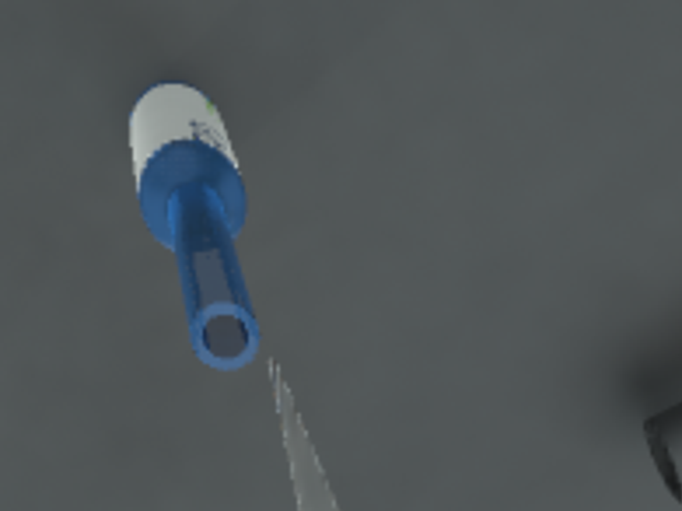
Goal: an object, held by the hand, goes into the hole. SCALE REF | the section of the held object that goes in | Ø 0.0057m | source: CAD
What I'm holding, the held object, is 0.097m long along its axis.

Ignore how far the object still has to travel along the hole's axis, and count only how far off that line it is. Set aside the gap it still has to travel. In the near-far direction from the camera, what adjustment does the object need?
Move it nearer the camera.

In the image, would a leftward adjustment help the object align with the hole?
Yes
